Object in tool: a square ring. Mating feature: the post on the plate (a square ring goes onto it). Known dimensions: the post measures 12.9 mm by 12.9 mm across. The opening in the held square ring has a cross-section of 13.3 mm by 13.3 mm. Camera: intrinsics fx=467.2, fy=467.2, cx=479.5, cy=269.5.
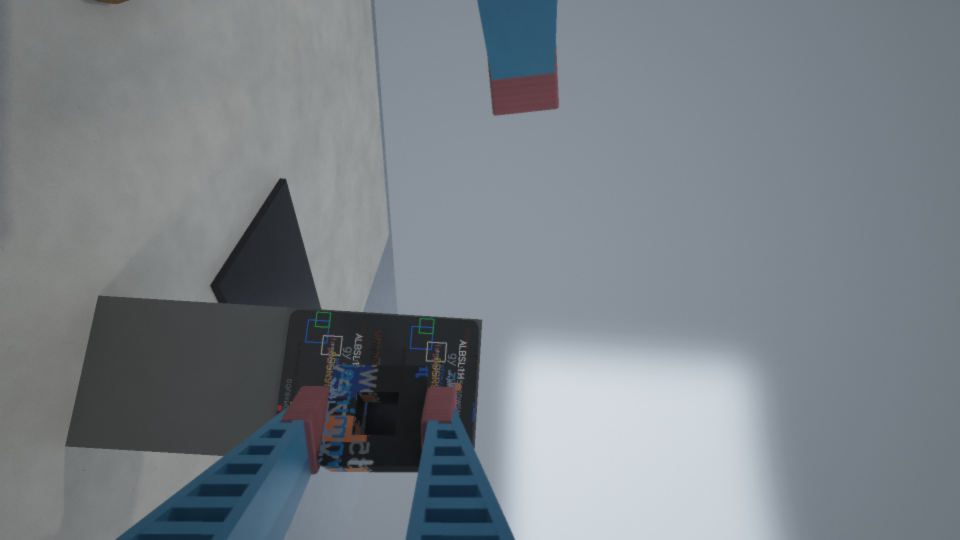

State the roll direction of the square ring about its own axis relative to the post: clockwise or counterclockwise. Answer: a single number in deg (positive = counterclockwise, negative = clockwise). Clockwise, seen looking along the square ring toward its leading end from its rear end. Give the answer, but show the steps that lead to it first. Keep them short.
Across its leading end, its midline runs from x=335, y=422 to x=428, y=422
Matched to the post, that would run from x=336, y=419 to x=428, y=425
So it's rolled about 3° counterclockwise
Answer: 3
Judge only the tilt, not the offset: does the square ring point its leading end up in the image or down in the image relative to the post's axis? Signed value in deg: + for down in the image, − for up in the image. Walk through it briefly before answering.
Leading end at x=382, y=422
10 mm back along its center line: x=377, y=415
If it were straight, that would be at x=376, y=426
The difference has a component of 11.0 px up in the image
At about 3.28 px/mm, that's 11.0 / 3.28 = 3.4 mm
Its rear end leans asin(3.4 / 10) = 20° that way, so its leading end points down in the image
Answer: 20
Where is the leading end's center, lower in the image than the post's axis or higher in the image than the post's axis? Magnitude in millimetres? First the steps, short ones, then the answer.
Leading end at x=382, y=422, post at x=383, y=423
Gap along the axis ≈ 6.4 mm
Pushed straight on, it lands at x=385, y=420
Its miss has a component of 3.2 px up in the image
Scale that way ≈ 2.97 px/mm
Offset = 3.2 / 2.97 = 1.1 mm
Answer: Higher, 1.1 mm
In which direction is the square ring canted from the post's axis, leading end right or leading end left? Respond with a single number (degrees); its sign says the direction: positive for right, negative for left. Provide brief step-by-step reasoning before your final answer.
Leading end at x=382, y=422
10 mm back along its center line: x=377, y=415
If it were straight, that would be at x=376, y=426
The difference has a component of 0.3 px right
At about 3.15 px/mm, that's 0.3 / 3.15 = 0.1 mm
Its rear end leans asin(0.1 / 10) = 1° that way, so its leading end points left
Answer: -1
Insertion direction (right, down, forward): [-0.02, 0.19, 0.98]
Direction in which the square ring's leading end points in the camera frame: [-0.03, 0.51, 0.86]
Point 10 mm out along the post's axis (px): x=378, y=427
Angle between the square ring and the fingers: 50 deg
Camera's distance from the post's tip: 17.6 cm
